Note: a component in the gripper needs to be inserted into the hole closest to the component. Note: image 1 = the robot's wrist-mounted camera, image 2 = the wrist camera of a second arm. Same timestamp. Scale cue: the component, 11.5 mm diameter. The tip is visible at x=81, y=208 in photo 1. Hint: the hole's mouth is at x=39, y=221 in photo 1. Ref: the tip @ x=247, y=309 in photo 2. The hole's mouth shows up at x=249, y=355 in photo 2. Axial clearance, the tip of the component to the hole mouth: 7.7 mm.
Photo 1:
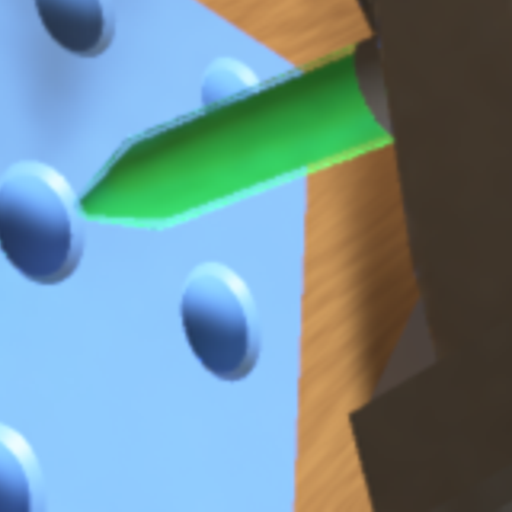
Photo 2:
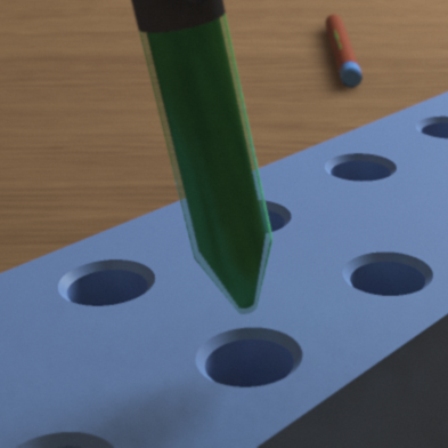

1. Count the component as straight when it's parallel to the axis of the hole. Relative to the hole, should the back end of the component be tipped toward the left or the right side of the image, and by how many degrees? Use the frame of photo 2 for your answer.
Toward the right side, 10.4 degrees
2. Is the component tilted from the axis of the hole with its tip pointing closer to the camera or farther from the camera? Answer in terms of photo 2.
closer
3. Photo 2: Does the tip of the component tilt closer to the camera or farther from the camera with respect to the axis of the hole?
closer
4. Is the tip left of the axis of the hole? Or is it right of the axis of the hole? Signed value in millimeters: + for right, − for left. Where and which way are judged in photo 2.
-0.2
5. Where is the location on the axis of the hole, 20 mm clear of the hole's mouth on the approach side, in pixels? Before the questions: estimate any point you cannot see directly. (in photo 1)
x=146, y=177
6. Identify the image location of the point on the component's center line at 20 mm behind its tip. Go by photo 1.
x=210, y=156
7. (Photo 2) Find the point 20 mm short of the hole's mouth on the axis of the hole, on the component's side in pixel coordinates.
x=247, y=234
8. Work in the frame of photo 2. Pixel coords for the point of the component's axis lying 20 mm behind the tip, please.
x=219, y=184
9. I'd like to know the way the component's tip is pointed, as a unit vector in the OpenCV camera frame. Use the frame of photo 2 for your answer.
[0.15, 0.93, 0.33]
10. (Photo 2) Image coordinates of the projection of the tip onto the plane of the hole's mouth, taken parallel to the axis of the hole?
x=248, y=354
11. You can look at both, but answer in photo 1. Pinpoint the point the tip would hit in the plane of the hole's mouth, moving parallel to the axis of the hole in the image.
x=41, y=224
